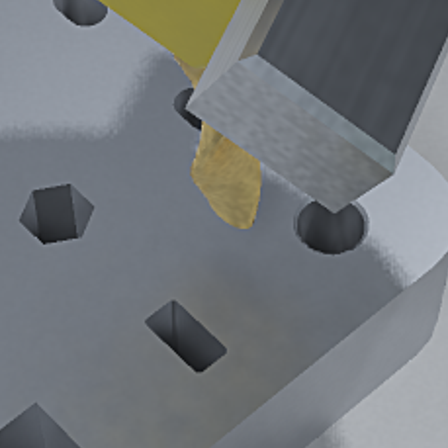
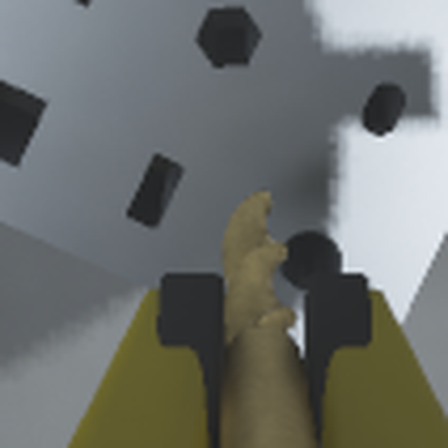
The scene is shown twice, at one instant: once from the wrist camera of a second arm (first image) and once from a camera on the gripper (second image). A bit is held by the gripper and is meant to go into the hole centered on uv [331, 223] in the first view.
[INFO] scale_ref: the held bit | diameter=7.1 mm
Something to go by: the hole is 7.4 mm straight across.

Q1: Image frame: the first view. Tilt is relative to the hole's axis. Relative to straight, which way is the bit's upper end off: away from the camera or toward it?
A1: Its upper end is off away from the camera.
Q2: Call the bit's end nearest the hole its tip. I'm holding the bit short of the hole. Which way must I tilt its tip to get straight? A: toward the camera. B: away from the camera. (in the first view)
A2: B
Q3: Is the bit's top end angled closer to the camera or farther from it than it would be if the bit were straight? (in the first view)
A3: It's angled farther from the camera.
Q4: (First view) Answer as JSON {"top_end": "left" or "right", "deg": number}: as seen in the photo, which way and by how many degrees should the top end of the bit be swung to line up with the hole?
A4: {"top_end": "right", "deg": 5}
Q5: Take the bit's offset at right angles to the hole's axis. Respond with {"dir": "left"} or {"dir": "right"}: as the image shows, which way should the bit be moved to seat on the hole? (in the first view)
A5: {"dir": "right"}
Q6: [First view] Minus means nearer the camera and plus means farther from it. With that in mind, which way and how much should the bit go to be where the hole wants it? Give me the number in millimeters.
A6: +3.9 mm
